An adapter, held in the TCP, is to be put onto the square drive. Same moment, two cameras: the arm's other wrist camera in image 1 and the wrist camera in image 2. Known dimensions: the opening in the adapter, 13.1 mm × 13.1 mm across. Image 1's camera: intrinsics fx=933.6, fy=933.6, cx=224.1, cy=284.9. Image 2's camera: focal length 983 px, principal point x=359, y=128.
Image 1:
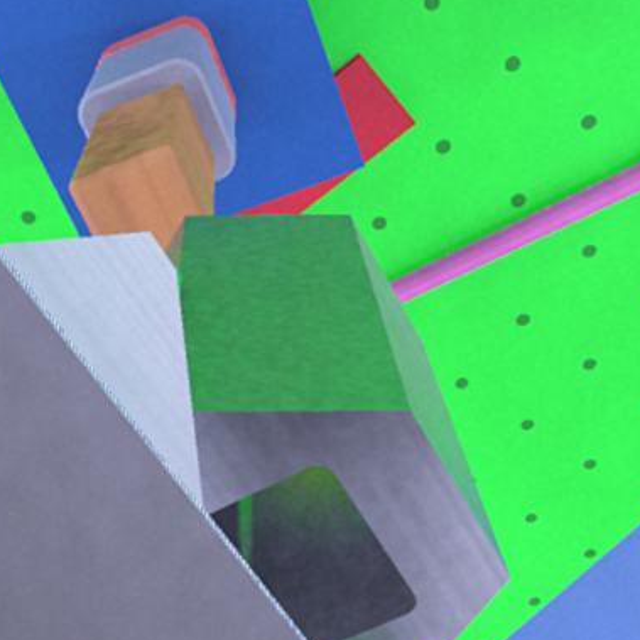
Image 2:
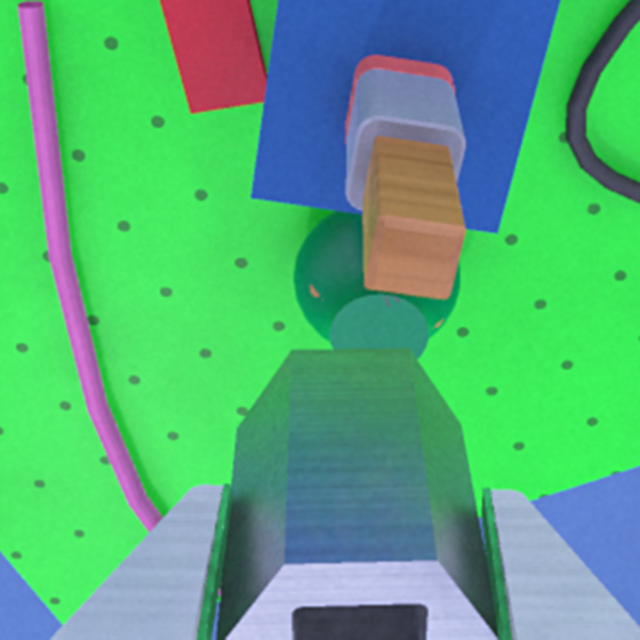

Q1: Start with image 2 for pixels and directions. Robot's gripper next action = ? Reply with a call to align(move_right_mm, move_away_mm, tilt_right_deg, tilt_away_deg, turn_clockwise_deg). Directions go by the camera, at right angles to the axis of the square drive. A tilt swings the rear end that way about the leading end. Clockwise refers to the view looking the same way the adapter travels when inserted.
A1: align(9.7, -9.4, -2, -1, 9)
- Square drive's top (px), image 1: x=140, y=217
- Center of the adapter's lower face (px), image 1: x=266, y=338
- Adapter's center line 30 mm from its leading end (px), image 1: x=280, y=567
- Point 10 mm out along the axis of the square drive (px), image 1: x=132, y=256
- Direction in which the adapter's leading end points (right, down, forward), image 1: [0.01, -0.43, 0.90]
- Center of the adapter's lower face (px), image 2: x=349, y=424
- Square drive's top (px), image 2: x=414, y=262
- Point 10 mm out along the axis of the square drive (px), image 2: x=419, y=304
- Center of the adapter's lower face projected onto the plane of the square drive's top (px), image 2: x=349, y=320
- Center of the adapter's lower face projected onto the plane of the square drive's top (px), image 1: x=259, y=240
